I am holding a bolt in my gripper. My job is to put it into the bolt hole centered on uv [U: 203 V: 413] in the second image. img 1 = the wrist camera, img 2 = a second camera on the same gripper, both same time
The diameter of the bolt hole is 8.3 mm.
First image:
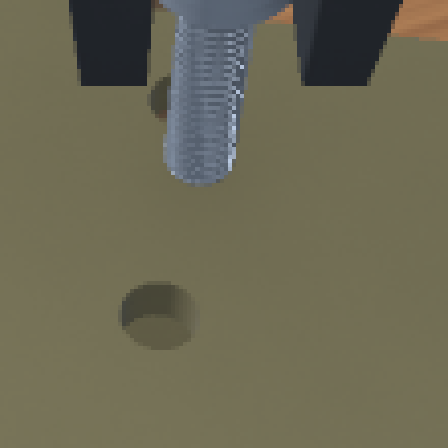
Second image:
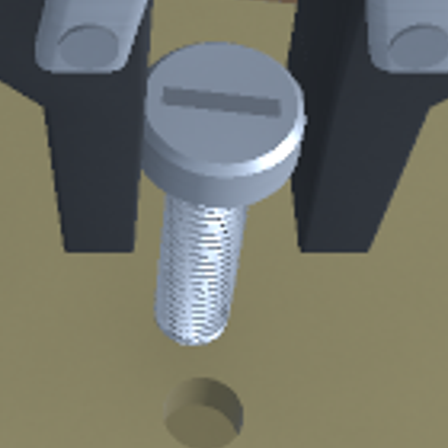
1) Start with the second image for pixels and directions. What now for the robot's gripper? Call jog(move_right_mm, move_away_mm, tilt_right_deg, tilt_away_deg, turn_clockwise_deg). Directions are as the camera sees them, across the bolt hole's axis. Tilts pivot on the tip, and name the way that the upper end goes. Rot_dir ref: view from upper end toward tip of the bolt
jog(3.0, -10.0, 0, -1, 0)
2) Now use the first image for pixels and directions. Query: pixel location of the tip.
(199, 158)
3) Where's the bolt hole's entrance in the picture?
(184, 100)
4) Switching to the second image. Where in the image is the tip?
(190, 314)
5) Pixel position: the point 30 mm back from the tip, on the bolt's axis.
(214, 144)
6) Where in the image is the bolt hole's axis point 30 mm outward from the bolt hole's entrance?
(231, 262)
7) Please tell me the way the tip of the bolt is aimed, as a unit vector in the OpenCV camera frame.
[0.00, 0.59, 0.81]
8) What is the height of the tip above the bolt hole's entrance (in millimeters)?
2.4 mm
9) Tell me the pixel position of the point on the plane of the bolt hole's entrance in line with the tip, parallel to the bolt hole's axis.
(189, 325)
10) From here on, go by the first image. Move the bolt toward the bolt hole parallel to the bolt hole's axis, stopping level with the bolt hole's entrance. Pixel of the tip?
(197, 171)
